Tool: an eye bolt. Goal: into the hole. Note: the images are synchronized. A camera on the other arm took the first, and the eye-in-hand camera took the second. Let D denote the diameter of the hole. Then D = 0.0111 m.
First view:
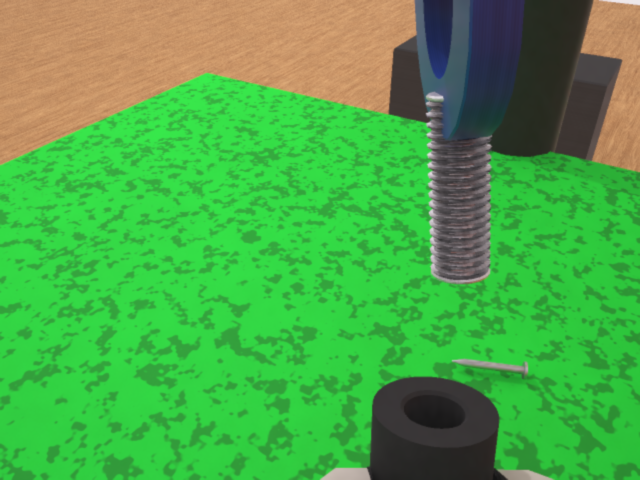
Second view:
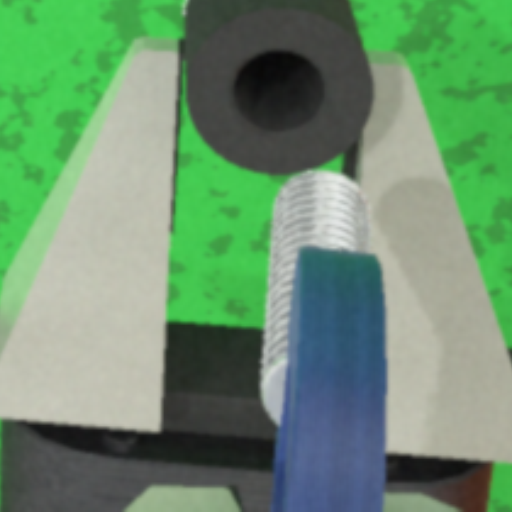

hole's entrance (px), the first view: [434, 408]
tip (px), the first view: [460, 273]
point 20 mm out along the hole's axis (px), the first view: [442, 307]
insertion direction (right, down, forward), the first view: [-0.01, 0.95, 0.30]
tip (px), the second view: [321, 208]
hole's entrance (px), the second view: [279, 93]
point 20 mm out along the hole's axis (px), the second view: [292, 174]
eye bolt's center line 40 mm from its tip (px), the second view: [317, 485]
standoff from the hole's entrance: 26.3 mm
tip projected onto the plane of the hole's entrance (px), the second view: [299, 96]
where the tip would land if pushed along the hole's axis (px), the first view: [448, 409]
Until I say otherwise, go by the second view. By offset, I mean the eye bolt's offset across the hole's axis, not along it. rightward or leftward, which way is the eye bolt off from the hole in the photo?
rightward
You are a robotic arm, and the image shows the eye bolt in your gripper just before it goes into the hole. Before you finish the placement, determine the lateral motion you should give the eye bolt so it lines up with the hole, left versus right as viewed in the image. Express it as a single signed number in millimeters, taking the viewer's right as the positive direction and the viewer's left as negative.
-2.4 mm
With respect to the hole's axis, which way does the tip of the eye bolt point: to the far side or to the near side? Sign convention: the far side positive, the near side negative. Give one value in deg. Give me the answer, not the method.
-1.4
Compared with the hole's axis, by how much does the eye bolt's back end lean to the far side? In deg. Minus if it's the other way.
+1.4
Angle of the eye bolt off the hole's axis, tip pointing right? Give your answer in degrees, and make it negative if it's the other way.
+6.4
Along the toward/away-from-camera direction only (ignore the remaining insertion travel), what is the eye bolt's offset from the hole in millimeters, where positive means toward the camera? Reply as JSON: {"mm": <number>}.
{"mm": -0.8}
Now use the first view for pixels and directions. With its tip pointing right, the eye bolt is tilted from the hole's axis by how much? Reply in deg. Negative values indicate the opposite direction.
+5.0
